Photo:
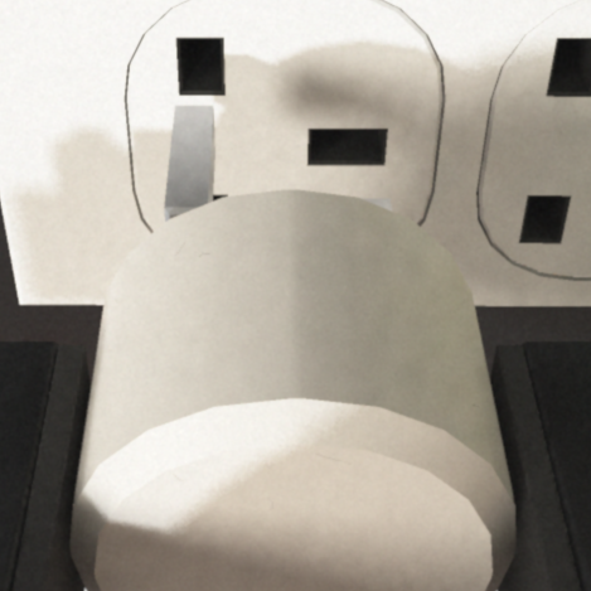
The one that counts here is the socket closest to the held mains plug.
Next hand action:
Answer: It's lined up and straight, so slide it straight in.
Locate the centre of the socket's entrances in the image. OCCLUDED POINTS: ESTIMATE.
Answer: (284, 147)
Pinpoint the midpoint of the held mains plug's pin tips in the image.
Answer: (285, 209)
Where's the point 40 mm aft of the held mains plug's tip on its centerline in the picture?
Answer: (291, 502)
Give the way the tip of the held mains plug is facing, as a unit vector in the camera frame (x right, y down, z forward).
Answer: [0.00, -0.64, 0.76]
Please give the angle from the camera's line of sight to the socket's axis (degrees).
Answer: 35°
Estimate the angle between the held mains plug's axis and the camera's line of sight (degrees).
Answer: 38°
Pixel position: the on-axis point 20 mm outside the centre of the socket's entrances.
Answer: (285, 256)
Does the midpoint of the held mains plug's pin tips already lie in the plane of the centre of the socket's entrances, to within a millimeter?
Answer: no
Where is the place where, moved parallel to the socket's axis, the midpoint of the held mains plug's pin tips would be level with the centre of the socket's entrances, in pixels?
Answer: (284, 147)
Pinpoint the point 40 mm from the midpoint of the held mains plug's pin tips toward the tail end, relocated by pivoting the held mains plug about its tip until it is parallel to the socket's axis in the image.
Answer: (289, 503)
